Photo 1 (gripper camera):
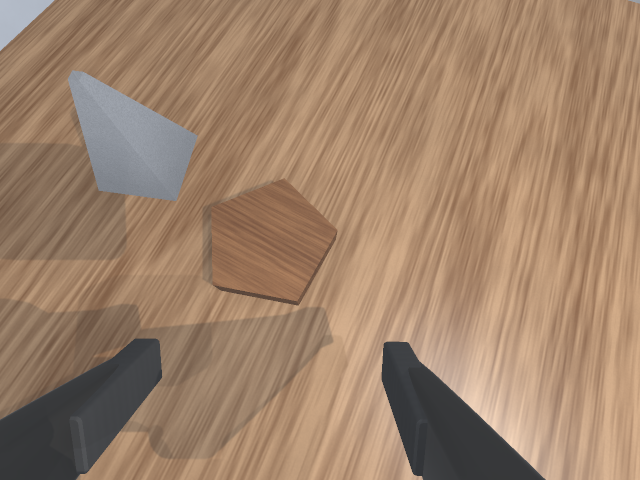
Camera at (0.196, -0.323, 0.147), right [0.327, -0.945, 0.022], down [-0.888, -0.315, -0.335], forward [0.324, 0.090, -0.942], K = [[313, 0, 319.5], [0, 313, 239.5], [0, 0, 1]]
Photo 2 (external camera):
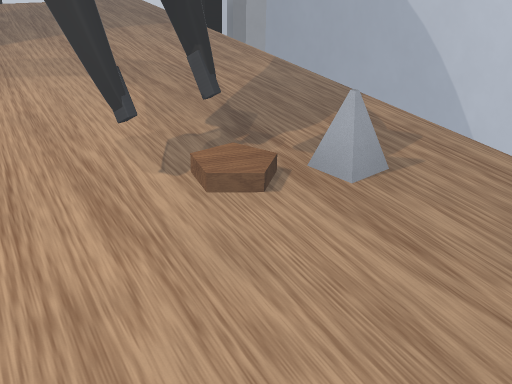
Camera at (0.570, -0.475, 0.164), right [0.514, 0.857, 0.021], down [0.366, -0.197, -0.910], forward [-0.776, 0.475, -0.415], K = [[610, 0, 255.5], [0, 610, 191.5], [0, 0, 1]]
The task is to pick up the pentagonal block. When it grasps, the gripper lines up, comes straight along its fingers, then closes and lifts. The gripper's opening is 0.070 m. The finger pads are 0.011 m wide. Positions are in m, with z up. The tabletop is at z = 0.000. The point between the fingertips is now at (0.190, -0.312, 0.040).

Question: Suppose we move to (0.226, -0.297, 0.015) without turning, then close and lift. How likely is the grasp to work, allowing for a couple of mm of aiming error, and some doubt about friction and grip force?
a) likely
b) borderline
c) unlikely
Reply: c
